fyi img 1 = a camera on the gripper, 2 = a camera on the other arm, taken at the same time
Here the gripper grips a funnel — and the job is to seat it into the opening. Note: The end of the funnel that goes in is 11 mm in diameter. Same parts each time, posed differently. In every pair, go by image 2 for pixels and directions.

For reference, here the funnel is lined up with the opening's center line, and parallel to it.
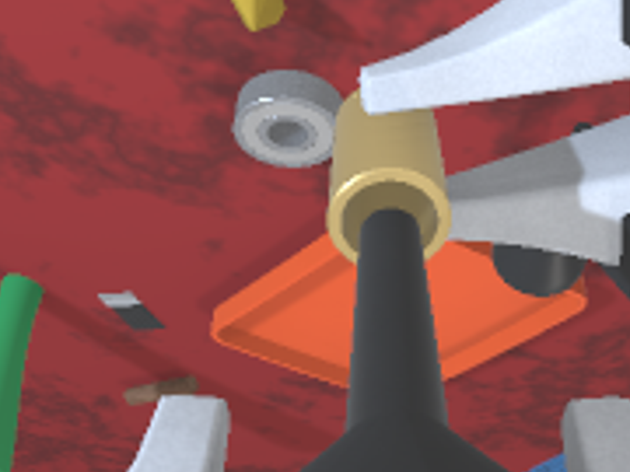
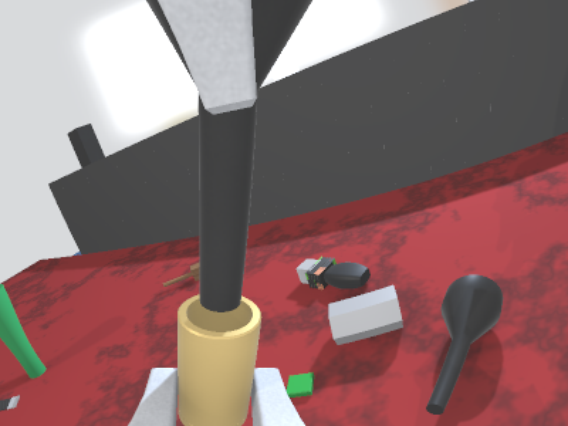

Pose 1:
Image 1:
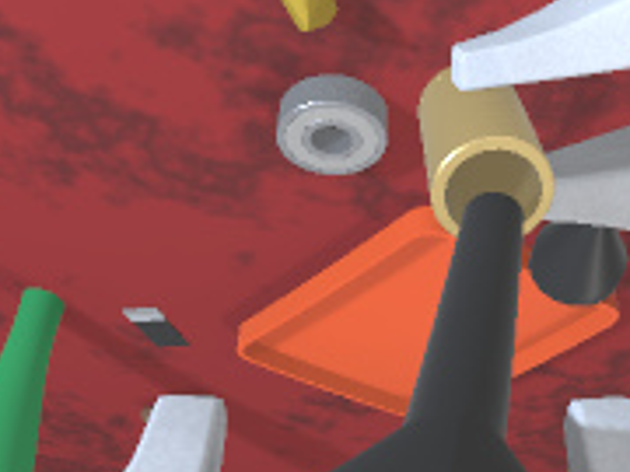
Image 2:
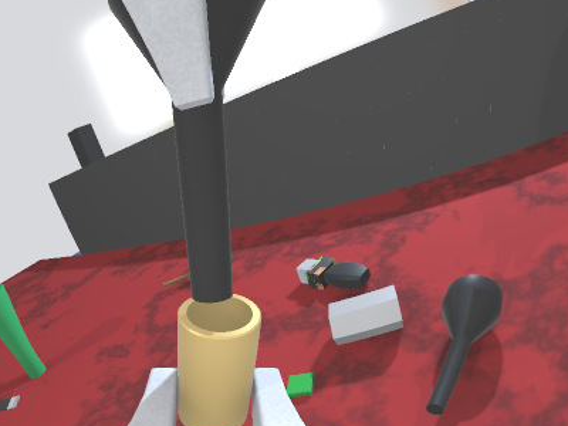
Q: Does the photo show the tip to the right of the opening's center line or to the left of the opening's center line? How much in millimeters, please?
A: left, 1.8 mm

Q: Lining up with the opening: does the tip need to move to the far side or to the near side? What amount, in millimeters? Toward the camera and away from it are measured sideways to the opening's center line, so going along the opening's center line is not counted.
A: near side, 0.5 mm

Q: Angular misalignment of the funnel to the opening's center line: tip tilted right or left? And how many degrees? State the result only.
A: right, 6 degrees
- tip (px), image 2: (212, 295)
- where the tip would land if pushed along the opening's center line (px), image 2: (211, 310)
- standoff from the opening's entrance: 4.0 mm

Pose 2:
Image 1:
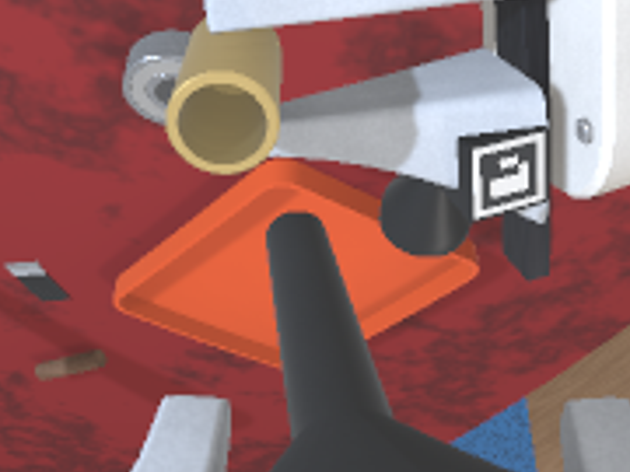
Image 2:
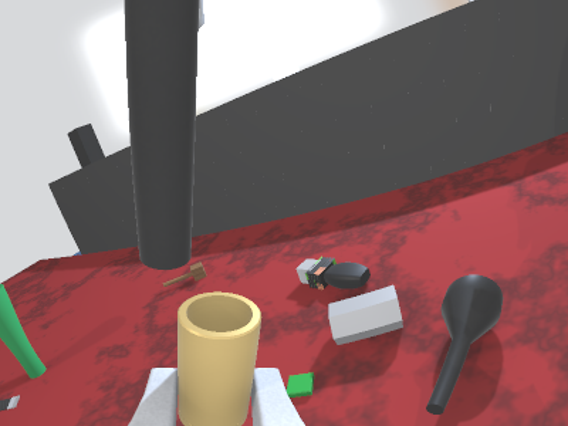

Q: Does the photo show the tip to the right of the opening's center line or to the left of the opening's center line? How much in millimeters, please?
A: left, 10.6 mm

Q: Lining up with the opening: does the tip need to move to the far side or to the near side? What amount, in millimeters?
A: far side, 10.5 mm

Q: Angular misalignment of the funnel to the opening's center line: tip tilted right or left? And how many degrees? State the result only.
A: 0 degrees
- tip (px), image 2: (165, 255)
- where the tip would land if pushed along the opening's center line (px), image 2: (167, 341)
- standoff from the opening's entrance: 18.9 mm

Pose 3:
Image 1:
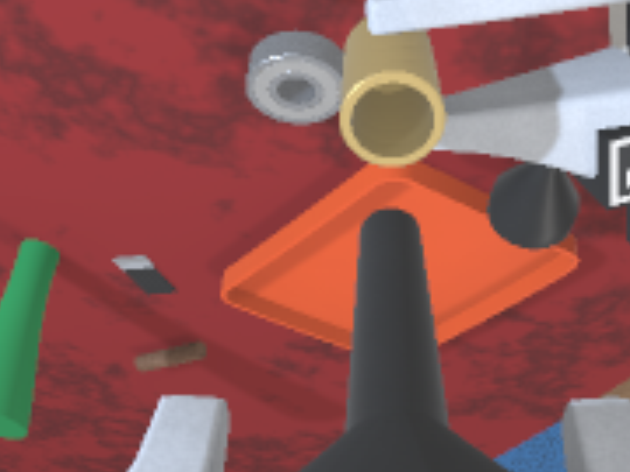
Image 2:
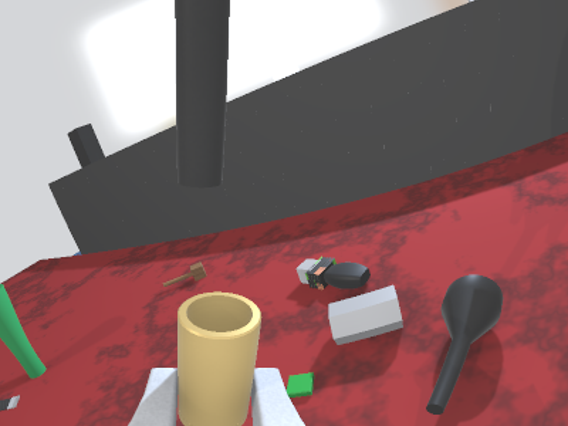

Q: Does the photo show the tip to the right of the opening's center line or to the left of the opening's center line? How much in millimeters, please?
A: left, 4.9 mm

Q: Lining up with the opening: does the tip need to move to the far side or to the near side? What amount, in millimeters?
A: near side, 1.4 mm

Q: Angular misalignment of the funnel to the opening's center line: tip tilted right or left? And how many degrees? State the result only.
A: 0 degrees
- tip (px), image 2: (199, 182)
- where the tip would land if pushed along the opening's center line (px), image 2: (197, 308)
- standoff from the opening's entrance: 29.1 mm

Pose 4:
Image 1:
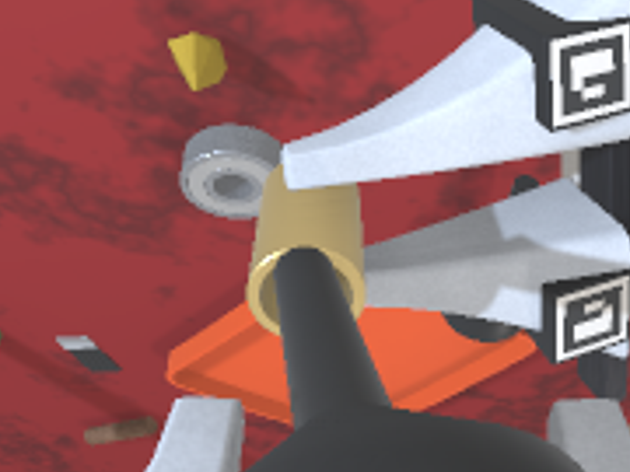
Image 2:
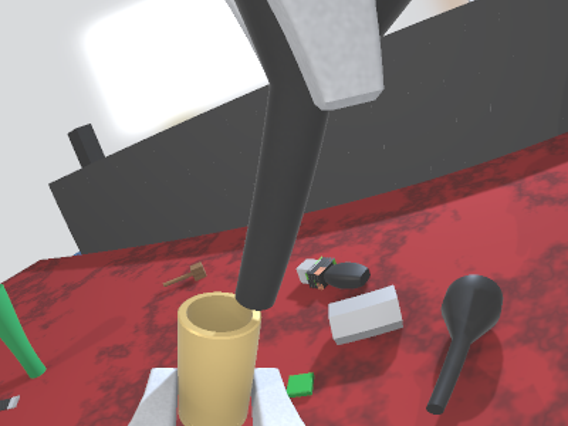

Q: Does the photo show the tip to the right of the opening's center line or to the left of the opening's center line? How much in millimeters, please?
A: right, 7.4 mm

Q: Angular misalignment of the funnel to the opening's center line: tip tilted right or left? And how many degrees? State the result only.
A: left, 7 degrees
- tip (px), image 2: (255, 297)
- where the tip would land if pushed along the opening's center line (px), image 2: (253, 313)
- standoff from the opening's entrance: 4.3 mm

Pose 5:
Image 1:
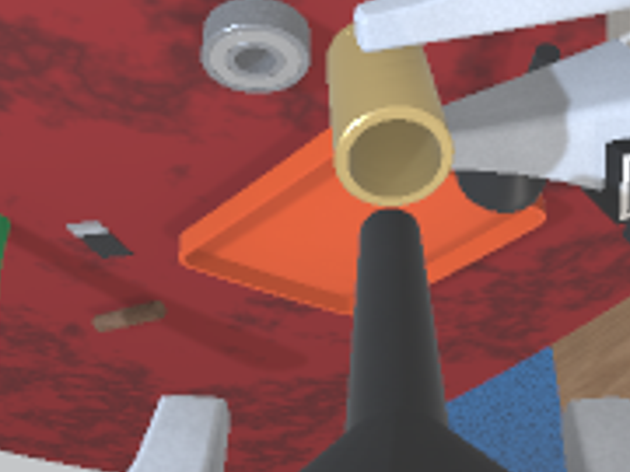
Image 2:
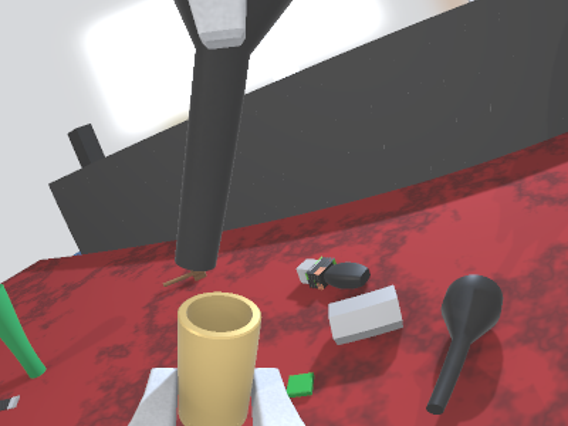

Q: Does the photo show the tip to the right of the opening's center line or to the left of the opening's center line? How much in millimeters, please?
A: left, 5.6 mm

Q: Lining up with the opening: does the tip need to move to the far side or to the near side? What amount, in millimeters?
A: near side, 2.1 mm

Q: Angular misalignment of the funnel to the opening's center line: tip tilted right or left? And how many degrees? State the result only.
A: left, 6 degrees
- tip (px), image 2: (195, 262)
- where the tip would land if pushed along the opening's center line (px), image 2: (194, 306)
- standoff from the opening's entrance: 11.2 mm
